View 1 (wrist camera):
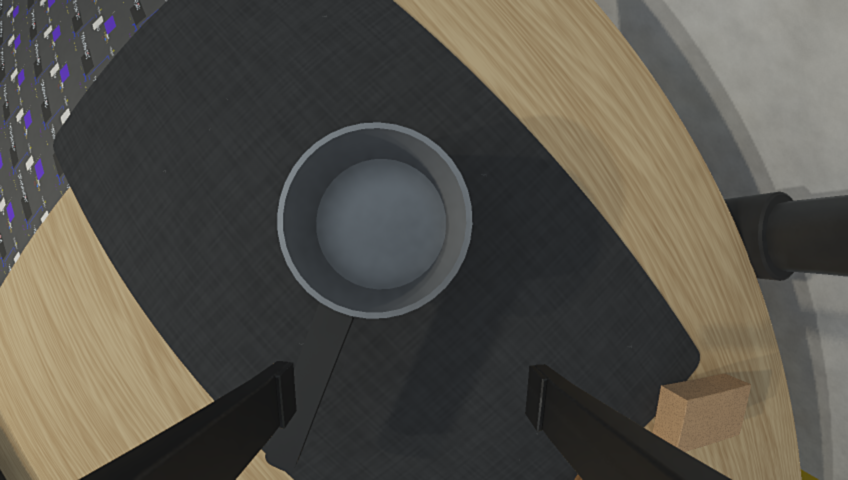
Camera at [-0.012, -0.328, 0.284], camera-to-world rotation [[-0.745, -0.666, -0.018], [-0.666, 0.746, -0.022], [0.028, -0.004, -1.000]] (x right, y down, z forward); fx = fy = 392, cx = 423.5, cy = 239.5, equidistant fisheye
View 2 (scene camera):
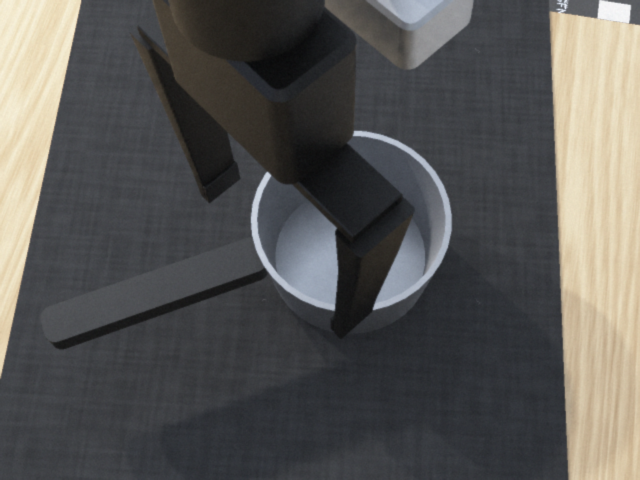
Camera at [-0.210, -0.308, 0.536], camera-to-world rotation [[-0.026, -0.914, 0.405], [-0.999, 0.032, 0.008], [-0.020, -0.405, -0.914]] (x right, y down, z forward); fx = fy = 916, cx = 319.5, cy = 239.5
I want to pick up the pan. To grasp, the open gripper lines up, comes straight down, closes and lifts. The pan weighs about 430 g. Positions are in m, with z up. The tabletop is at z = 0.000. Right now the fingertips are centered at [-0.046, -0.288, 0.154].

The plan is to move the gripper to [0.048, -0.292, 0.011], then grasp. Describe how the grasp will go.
It's held firmly, and lifts cleanly.

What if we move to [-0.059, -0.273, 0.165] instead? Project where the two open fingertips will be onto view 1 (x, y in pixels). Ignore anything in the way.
[290, 447] and [529, 449]
